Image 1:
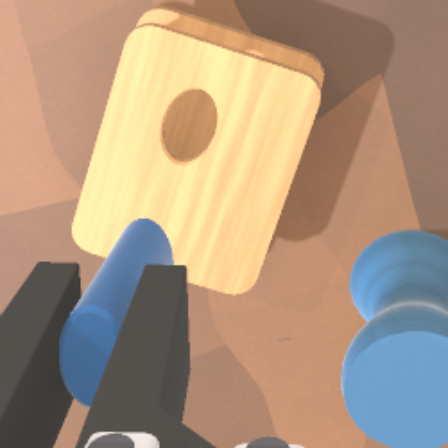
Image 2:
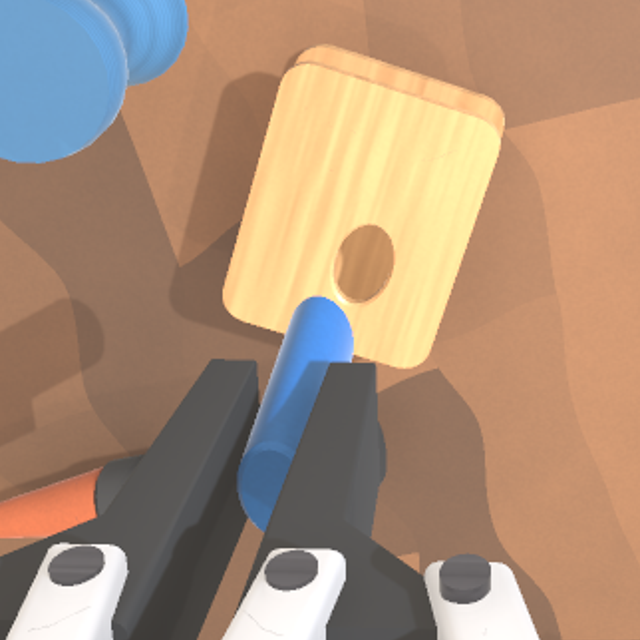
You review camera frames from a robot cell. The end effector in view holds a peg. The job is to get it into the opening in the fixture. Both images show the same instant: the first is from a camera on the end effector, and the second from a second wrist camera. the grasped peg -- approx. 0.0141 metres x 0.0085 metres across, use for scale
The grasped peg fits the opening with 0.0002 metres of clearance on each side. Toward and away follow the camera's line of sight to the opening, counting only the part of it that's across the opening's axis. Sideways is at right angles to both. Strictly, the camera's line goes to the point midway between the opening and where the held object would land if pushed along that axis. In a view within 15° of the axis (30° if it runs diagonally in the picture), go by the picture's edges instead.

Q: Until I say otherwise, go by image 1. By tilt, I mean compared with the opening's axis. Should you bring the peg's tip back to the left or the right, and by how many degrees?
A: The left, 4°
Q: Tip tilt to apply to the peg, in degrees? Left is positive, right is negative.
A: +4°
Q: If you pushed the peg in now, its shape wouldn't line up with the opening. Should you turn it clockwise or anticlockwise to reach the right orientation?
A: Turn it clockwise.
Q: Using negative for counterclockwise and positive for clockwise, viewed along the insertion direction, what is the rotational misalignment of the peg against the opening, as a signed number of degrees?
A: -18°
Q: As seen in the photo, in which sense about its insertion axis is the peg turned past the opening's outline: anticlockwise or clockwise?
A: anticlockwise
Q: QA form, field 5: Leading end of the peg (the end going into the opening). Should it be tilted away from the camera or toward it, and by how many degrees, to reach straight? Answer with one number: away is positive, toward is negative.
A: -6°
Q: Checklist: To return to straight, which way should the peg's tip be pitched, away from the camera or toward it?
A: The tip should be pitched 6° toward the camera.
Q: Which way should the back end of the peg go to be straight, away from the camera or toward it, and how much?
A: Away from the camera, 6 degrees.
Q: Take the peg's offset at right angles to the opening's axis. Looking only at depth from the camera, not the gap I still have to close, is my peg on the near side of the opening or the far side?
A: It's on the far side.
